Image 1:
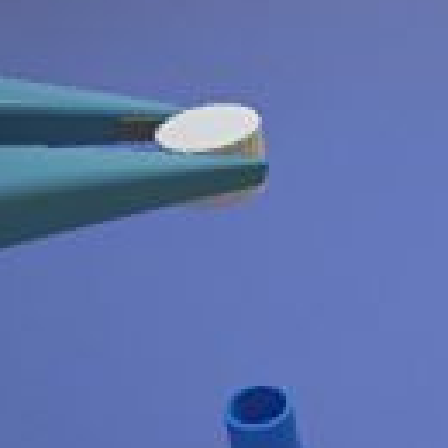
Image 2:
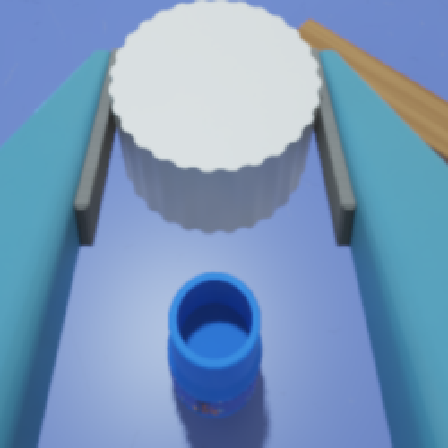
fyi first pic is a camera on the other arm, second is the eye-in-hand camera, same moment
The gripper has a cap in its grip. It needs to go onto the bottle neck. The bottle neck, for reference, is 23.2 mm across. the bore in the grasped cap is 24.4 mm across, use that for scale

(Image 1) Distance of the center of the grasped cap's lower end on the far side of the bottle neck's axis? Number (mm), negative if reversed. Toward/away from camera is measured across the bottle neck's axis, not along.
0
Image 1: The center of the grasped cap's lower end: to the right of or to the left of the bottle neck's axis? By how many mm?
0 mm
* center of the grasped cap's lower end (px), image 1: [217, 184]
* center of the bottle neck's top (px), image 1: [257, 405]
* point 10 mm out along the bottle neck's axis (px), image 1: [253, 381]
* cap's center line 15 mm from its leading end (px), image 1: [209, 137]
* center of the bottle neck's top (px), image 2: [214, 317]
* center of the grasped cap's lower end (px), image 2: [215, 146]
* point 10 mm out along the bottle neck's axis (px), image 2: [214, 304]
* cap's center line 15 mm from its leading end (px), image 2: [215, 90]
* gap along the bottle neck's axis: 83 mm
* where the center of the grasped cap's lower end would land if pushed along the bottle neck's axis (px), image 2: [215, 318]
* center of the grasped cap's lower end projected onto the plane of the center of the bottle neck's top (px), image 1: [257, 405]
